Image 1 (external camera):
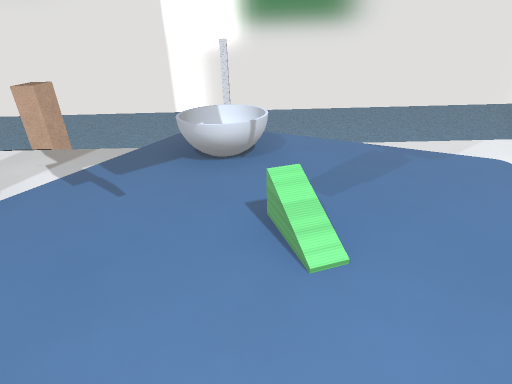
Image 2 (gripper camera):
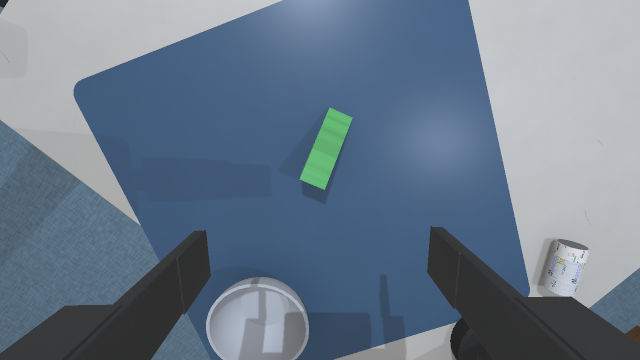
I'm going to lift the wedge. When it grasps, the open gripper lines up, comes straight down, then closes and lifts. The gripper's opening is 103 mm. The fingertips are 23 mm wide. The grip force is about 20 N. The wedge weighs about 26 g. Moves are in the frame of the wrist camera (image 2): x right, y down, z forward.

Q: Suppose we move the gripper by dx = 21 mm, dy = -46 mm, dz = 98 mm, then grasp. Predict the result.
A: The fingers miss it, and close on air.

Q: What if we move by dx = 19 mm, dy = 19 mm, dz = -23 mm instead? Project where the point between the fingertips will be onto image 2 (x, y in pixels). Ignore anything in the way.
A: [367, 317]

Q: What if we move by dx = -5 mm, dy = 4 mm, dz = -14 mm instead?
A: [306, 268]

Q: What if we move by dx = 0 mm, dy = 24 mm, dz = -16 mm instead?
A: [318, 320]

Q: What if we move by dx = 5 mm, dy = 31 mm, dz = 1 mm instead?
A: [329, 317]

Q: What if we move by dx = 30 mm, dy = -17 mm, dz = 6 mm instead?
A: [380, 214]

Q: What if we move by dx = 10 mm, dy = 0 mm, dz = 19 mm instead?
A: [337, 242]

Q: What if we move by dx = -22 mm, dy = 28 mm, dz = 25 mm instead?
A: [279, 289]
